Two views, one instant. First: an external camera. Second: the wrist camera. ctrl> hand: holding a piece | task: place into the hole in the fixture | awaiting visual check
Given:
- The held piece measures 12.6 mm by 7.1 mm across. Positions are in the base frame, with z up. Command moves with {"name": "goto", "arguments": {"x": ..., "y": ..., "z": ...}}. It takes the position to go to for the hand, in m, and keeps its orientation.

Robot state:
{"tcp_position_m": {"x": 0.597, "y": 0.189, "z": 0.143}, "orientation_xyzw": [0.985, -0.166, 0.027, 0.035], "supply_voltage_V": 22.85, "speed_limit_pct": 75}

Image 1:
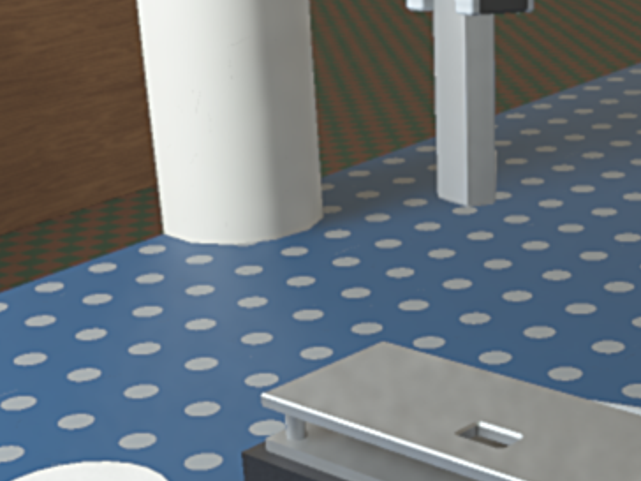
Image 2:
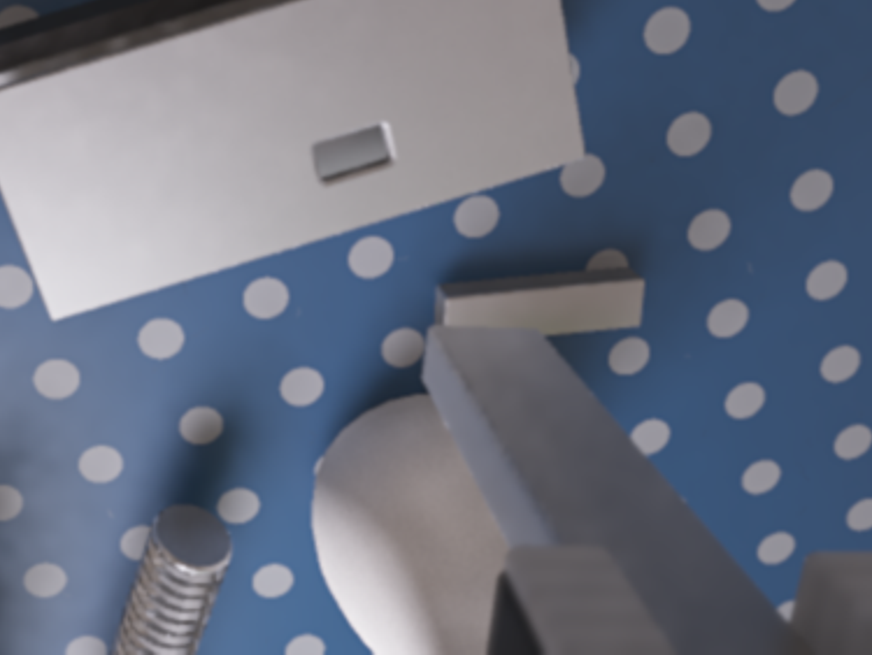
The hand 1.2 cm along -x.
{"name": "goto", "arguments": {"x": 0.585, "y": 0.189, "z": 0.143}}
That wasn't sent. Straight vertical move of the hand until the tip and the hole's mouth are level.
{"name": "goto", "arguments": {"x": 0.597, "y": 0.189, "z": 0.088}}
